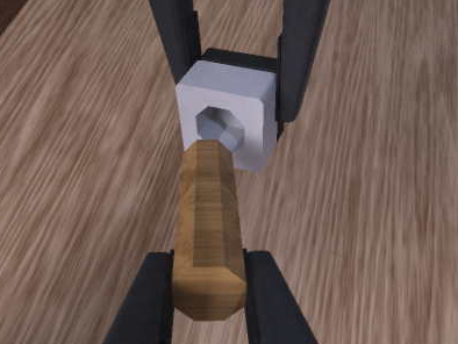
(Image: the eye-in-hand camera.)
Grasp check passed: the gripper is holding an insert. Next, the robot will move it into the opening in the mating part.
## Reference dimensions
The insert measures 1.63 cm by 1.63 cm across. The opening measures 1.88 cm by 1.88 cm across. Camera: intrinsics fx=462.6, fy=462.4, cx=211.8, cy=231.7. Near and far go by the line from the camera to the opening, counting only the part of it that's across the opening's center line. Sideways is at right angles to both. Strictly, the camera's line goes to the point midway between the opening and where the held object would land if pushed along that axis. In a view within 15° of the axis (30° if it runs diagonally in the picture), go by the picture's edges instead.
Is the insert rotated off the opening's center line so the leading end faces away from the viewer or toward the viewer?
Away

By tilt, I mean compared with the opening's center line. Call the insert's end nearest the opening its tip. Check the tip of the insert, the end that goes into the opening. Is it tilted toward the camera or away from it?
Away from it

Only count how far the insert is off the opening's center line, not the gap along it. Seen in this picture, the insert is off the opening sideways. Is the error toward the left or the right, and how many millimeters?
Toward the right, 2.4 mm

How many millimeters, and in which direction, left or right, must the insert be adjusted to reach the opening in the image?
2.4 mm, left
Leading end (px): (207, 162)
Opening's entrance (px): (220, 130)
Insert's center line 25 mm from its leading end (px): (208, 201)
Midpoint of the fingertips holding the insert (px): (208, 264)
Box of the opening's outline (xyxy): [195, 106, 244, 152]
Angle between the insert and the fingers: 5°
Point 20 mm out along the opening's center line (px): (196, 166)
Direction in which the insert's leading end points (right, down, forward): [-0.01, -0.58, 0.81]
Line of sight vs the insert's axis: 27°
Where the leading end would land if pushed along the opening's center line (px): (226, 133)
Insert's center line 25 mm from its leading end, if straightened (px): (173, 213)
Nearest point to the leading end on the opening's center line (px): (201, 158)
